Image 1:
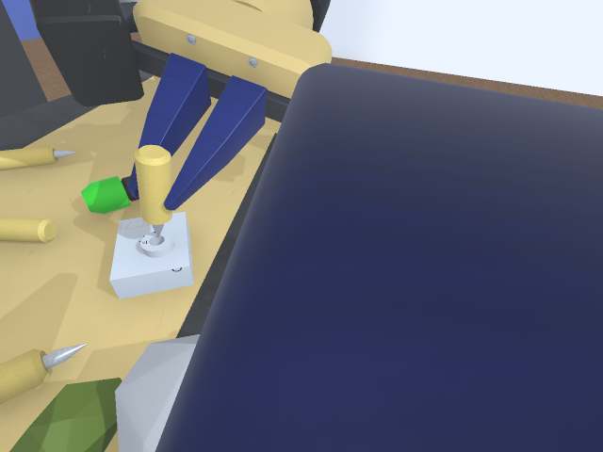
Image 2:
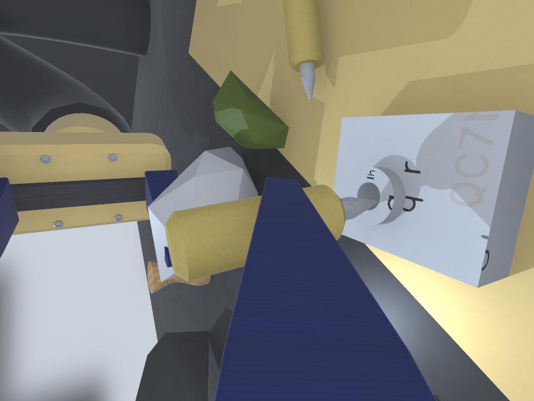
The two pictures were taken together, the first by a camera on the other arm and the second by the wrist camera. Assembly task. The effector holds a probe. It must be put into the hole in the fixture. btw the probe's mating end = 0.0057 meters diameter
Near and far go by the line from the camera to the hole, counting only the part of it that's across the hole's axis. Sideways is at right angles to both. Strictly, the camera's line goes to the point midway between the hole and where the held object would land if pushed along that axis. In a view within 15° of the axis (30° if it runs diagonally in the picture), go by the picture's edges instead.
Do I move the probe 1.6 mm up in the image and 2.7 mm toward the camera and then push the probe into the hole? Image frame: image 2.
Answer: Not yet. That move goes the wrong way. Swing the probe's tail end 8 degrees up in the image and 9 degrees toward the camera, pivoting on its tip. Shift the probe 1.6 mm up in the image and 2.7 mm away from the camera. Then guide it straight in.
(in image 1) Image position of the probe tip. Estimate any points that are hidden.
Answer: (158, 236)
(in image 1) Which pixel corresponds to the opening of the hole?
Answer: (156, 240)
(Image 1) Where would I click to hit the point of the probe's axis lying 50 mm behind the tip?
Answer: (153, 158)
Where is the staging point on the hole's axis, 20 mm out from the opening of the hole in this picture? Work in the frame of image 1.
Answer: (147, 210)
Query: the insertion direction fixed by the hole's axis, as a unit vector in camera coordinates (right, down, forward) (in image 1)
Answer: [-0.06, 0.75, 0.65]
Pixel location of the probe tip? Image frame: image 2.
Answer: (376, 201)
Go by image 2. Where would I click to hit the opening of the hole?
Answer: (368, 196)
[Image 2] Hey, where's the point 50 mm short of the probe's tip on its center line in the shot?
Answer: (186, 244)
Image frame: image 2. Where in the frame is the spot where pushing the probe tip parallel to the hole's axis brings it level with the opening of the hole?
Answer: (376, 201)
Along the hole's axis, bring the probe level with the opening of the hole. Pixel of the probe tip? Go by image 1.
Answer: (158, 236)
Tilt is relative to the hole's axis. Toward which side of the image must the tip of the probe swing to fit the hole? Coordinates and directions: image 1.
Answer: Right
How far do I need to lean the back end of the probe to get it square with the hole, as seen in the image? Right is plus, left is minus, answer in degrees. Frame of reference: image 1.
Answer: -8°
